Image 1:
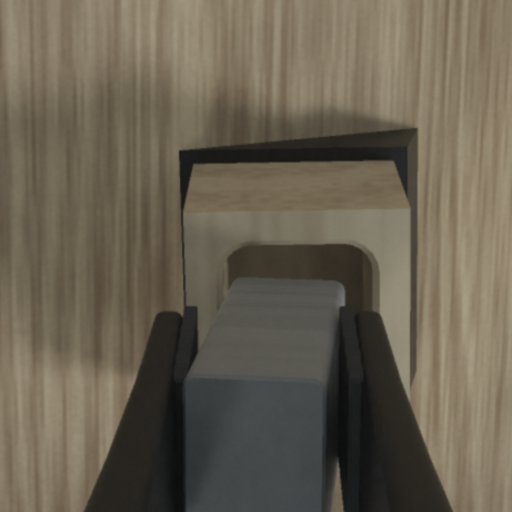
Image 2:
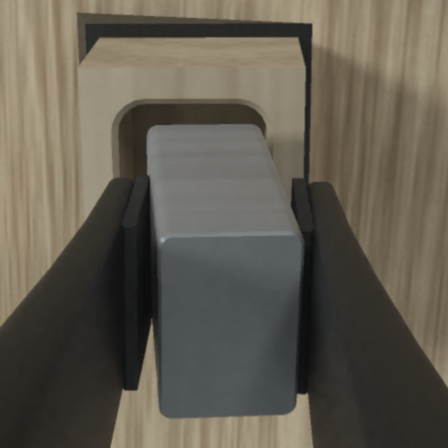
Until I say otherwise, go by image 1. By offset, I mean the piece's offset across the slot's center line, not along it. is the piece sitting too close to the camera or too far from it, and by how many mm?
too far from the camera, 0.8 mm

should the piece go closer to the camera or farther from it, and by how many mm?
closer to the camera, 0.8 mm

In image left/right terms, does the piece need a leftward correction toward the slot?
No

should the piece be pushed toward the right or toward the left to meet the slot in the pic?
toward the right

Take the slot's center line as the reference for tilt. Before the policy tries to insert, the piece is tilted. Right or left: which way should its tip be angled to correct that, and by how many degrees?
Left, 6 degrees

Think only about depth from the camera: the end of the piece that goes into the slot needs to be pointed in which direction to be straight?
Toward the camera

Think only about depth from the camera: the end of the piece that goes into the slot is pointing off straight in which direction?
Away from the camera
